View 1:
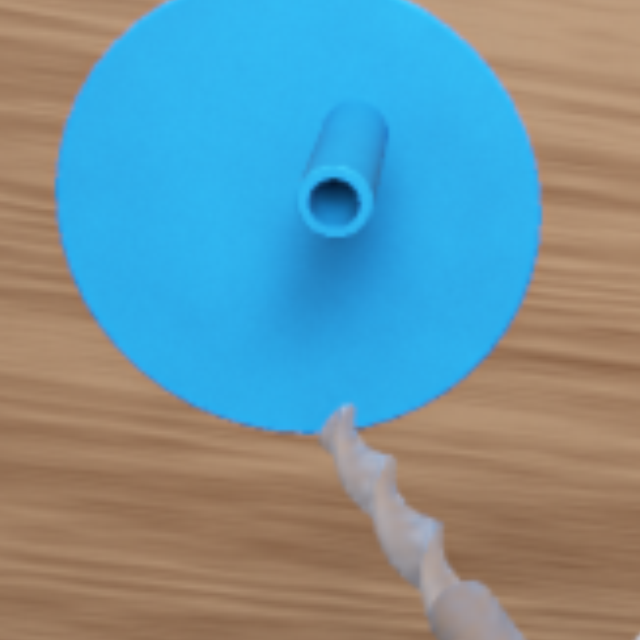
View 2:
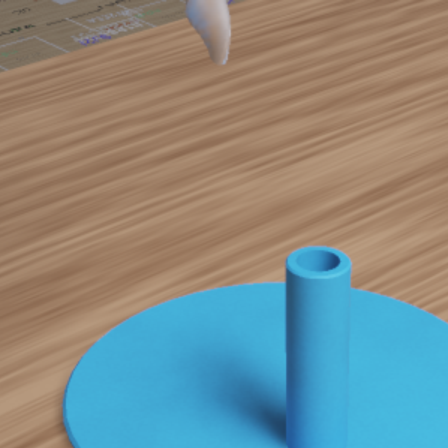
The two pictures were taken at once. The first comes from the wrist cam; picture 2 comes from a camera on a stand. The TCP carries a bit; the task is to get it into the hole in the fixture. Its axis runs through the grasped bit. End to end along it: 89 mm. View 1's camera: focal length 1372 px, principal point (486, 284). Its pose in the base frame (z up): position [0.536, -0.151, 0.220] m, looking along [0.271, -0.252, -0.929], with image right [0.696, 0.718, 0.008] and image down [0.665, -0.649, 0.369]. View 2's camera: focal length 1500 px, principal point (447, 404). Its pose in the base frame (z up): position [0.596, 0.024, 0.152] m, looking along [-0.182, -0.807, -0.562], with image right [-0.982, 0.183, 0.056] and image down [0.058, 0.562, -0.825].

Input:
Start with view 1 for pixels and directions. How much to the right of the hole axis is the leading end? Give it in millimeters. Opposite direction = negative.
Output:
7.9

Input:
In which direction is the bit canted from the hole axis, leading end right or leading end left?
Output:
left

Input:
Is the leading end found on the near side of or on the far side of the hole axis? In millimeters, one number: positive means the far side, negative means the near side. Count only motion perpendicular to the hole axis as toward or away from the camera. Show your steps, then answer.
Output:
View 1: leading end at (336, 425), hole at (334, 203)
View 2: leading end at (218, 52), hole at (318, 260)
Let g be the gap along the axis, d the offset away from view 1's camera, and s the offset to the right in view 1
s ≈ 7.9 mm
In view 1 it looks 28.2 mm out along the axis: 0.33 g + 0.94 d - 0.05 s = 28.2
In view 2 it looks 35.2 mm out along the axis: 0.87 g + 0.38 d - 0.3 s = 35.2
Solving: g = 35.3 mm, d = 18.0 mm
Answer: 18.0

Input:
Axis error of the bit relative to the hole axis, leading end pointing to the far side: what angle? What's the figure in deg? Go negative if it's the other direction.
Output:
9
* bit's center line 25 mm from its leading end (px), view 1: (391, 507)
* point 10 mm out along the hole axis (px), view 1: (327, 224)
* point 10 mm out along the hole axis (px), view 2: (318, 210)
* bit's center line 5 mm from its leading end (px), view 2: (211, 28)
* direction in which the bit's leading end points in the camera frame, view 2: [0.09, 0.60, 0.80]
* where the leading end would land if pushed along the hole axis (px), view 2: (223, 233)
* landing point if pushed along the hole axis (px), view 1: (357, 322)

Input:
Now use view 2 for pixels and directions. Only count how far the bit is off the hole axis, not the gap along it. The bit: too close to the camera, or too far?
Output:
Too far
